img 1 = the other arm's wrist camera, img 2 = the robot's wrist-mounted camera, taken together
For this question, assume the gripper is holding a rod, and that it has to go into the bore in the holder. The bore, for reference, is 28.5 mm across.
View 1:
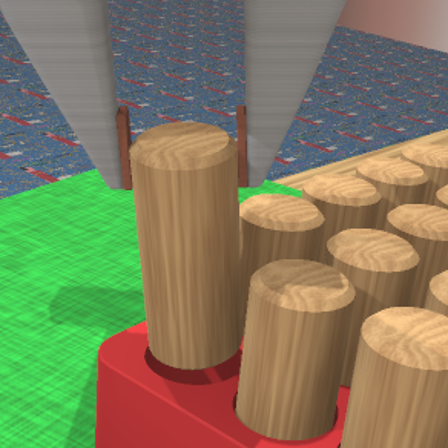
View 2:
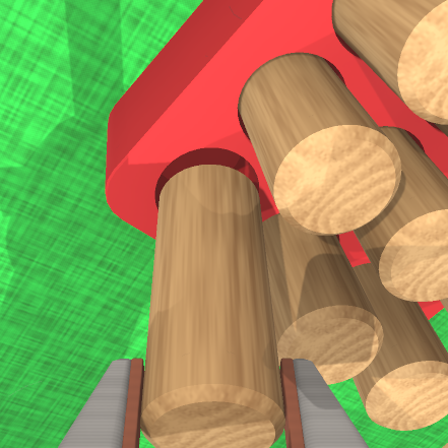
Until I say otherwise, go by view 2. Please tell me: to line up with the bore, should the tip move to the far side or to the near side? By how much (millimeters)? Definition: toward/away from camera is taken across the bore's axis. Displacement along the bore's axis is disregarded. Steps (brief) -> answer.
View 2: tip at [209, 198], bore at [207, 193]
View 1: tip at [196, 344], bore at [195, 356]
Let g be the gap along the axis, d the offset away from view 2's camera, and s the offset to the right in view 2
s ≈ 0.2 mm
In view 2 it looks 1.5 mm out along the axis: 0.57 g + 0.82 d = 1.5
In view 1 it looks 3.4 mm out along the axis: 0.84 g - 0.53 d + 0.1 s = 3.4
Solving: g = 3.6 mm, d = -0.7 mm
So: 0.7 mm to the far side
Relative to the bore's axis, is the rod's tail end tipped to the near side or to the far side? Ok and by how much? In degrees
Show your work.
Tip at [209, 198]
50 mm back along its center line: [211, 366]
If it were straight, that would be at [242, 345]
The difference has a component of 17.2 px to the far side
At about 3.54 px/mm, that's 17.2 / 3.54 = 4.9 mm
Its tail end leans asin(4.9 / 50) = 6° that way, so its tip points to the near side
So: 6° to the far side
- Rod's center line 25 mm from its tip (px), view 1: [191, 271]
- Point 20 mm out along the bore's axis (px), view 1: [200, 295]
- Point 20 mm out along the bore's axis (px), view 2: [217, 239]
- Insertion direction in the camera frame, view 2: [-0.12, -0.48, 0.87]
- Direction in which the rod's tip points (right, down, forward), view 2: [0.00, -0.59, 0.81]
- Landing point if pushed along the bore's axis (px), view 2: [207, 191]
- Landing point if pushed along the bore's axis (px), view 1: [195, 355]
